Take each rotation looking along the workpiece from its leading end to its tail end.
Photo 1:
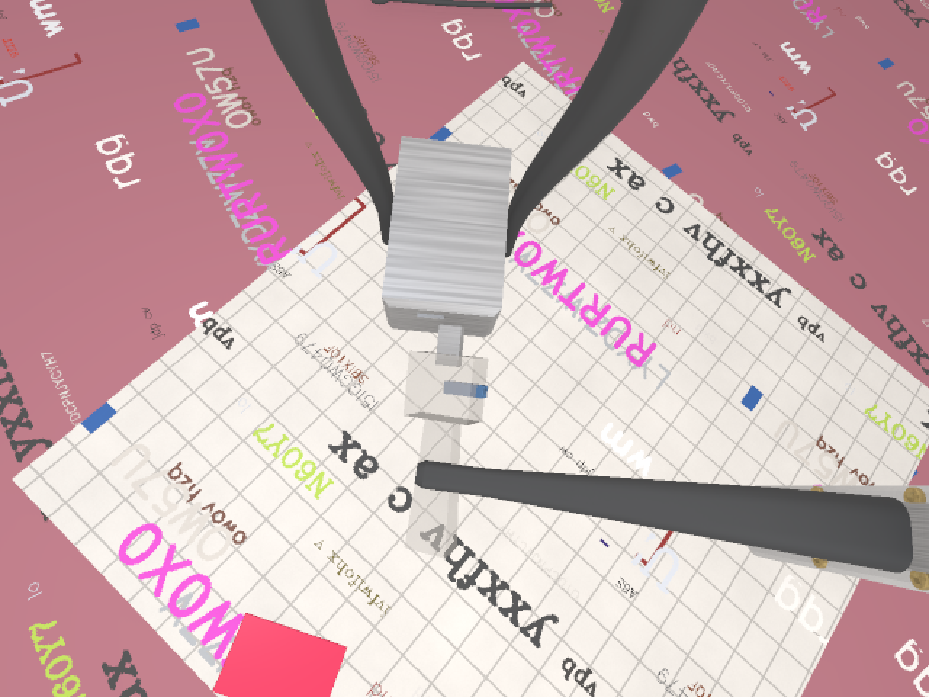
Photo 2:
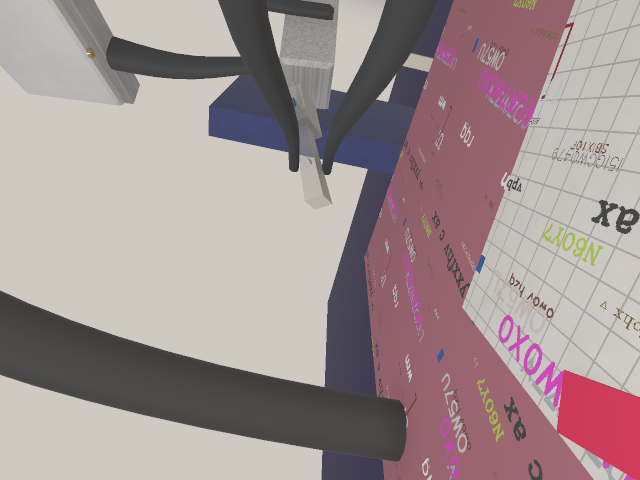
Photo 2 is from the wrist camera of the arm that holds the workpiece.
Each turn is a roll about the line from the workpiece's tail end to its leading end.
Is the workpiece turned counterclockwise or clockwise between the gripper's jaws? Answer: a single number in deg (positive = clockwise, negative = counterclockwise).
+25
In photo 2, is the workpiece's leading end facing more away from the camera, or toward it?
away
